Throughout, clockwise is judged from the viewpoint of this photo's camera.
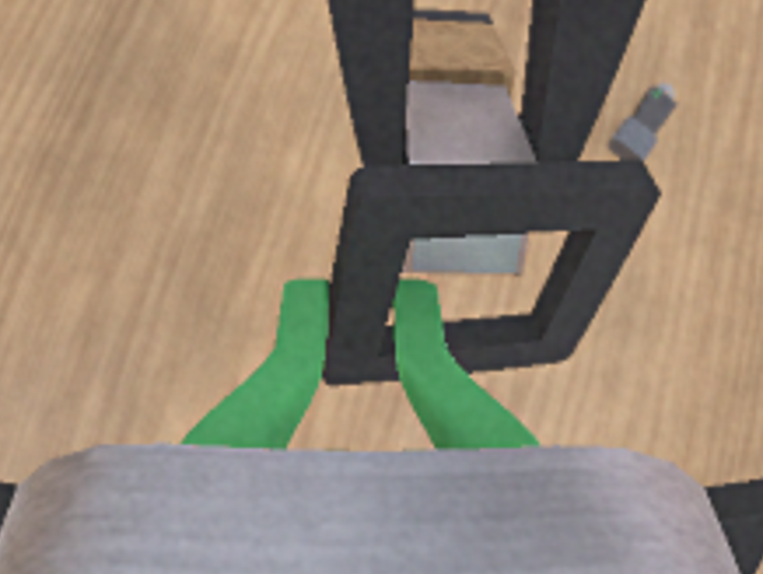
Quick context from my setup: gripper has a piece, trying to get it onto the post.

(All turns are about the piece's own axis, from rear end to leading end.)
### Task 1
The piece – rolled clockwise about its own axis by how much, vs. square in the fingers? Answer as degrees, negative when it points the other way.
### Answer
8
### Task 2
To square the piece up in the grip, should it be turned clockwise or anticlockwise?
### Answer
anticlockwise
